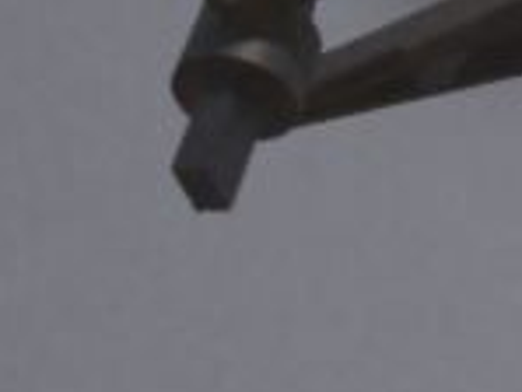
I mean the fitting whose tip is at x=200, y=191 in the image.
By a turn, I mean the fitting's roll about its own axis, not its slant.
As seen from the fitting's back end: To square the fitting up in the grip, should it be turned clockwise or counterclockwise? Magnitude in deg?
16° counterclockwise
